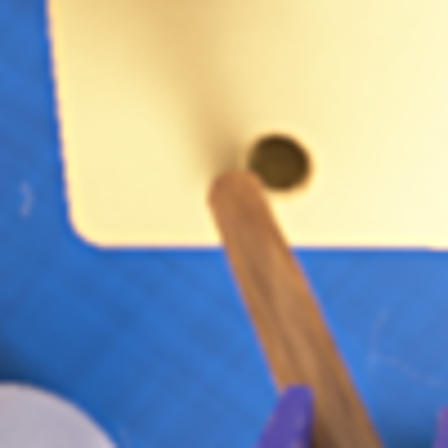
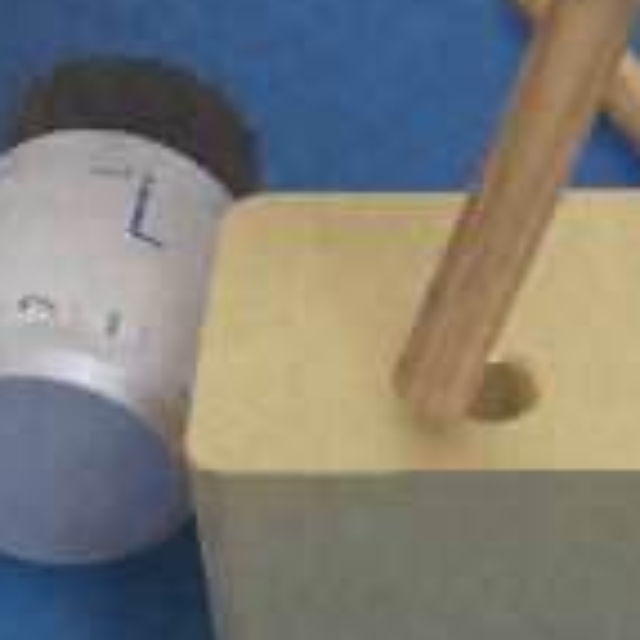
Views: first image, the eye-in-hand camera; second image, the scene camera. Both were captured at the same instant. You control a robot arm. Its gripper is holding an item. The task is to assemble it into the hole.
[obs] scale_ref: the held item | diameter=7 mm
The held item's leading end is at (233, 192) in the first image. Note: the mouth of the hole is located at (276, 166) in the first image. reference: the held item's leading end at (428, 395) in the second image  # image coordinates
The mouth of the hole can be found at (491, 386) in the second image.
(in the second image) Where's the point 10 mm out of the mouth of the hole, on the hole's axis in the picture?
(485, 299)
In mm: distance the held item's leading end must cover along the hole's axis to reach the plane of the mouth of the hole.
1.4 mm
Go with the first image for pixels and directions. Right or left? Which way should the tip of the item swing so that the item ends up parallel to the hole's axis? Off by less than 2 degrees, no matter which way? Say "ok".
Right
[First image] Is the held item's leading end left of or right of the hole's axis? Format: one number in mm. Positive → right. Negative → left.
-3.9
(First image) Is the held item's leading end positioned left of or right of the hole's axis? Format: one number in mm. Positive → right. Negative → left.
-3.9
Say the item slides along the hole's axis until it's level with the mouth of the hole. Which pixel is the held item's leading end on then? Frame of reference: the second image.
(429, 408)
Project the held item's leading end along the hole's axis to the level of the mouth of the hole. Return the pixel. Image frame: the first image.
(235, 187)
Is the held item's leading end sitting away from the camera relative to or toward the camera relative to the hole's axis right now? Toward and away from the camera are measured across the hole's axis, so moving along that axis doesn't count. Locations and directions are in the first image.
Away
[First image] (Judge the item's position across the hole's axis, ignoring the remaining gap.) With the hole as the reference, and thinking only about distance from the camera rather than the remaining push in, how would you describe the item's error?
Further from the camera than the target
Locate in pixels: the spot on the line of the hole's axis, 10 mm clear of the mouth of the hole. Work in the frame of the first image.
(264, 204)
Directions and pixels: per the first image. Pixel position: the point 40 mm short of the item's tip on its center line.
(310, 374)
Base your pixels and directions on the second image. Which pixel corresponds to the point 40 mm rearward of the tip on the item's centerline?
(575, 54)
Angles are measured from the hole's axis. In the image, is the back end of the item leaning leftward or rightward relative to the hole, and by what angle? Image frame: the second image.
Rightward, 20°
